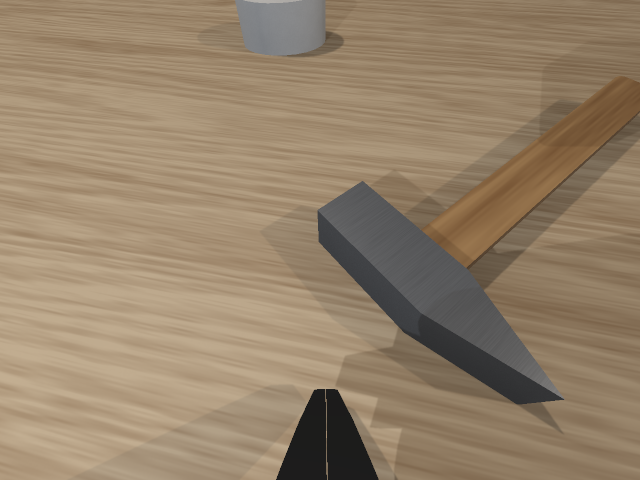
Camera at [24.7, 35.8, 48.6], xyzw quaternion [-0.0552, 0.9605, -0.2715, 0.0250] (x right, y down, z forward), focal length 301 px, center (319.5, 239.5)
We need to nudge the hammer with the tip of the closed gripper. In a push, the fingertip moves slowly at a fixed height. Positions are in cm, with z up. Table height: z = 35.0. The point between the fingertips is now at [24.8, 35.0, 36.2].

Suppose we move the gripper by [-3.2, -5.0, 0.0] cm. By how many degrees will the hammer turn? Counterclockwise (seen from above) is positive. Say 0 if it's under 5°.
0
